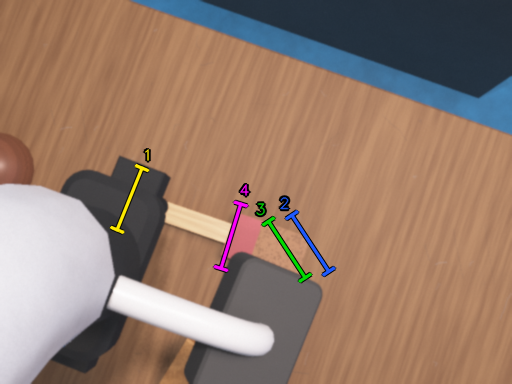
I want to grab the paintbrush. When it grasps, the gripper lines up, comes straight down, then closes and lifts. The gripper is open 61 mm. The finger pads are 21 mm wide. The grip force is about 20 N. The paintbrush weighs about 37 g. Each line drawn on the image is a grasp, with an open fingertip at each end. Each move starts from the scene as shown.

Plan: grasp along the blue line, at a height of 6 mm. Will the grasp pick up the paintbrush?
No

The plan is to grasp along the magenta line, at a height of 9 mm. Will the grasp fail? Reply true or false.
false
